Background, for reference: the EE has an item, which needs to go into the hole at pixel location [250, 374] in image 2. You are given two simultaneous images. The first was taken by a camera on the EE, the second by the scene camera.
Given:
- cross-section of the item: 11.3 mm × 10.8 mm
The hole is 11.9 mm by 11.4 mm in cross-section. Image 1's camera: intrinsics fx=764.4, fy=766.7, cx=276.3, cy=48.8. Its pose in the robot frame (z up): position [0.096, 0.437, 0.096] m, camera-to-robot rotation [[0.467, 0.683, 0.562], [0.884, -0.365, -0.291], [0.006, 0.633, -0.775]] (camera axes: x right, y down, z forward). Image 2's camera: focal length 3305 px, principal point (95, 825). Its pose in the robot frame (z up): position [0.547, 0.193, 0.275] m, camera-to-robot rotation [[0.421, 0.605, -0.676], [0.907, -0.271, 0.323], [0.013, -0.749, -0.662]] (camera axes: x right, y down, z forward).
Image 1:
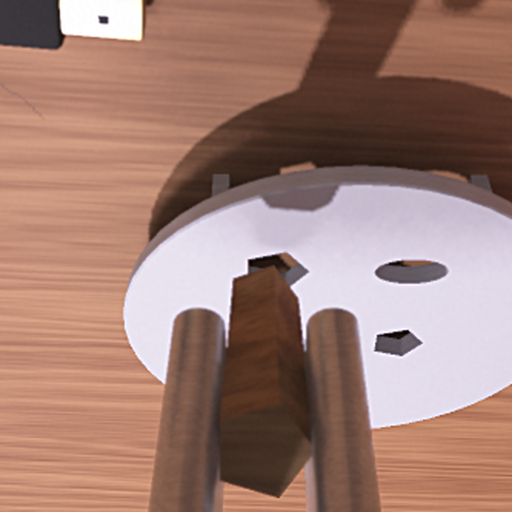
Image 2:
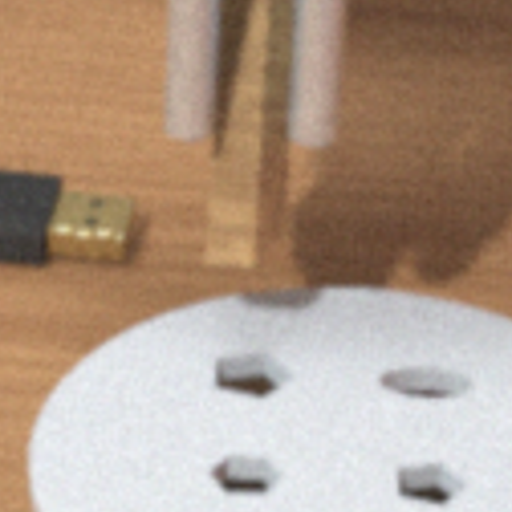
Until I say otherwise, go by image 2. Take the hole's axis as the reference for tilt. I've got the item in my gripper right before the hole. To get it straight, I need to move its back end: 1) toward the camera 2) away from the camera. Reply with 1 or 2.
1

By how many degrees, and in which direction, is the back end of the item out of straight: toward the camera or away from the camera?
33°, away from the camera

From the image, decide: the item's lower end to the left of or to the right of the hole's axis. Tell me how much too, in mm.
left, 2.3 mm

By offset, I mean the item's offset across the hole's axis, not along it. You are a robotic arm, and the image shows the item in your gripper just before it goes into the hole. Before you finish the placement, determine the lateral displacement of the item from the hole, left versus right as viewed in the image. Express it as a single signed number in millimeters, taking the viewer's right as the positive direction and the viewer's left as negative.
-2.3 mm

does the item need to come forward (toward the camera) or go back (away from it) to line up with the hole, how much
forward, 9.6 mm

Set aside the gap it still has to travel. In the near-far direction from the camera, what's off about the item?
It's too far from the camera.

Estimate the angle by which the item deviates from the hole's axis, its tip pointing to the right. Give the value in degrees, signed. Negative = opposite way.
0

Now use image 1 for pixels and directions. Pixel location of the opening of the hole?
(275, 271)

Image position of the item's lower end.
(262, 298)

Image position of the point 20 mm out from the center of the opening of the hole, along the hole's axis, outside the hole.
(276, 377)

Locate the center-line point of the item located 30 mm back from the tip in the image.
(262, 403)

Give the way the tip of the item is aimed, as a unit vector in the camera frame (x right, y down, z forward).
[-0.02, -0.11, 0.99]

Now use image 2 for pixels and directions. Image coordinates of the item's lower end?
(240, 266)

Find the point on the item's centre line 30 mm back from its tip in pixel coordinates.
(252, 49)

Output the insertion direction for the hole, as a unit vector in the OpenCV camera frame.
[-0.01, 0.75, 0.66]

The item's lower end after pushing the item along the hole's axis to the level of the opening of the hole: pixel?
(236, 336)

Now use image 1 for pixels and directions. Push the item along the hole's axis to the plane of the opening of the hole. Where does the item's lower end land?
(262, 239)
